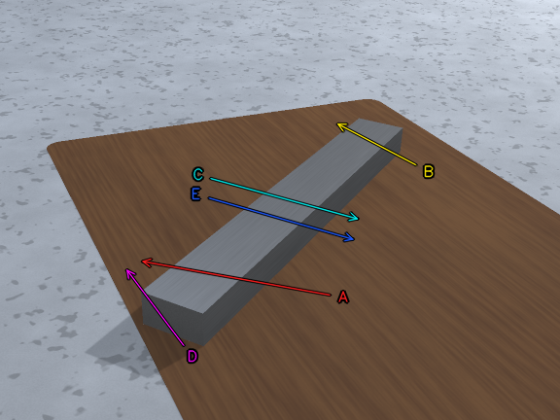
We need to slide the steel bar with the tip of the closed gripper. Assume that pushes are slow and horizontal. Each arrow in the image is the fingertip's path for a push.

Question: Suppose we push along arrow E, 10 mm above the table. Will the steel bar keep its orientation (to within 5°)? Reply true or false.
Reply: false
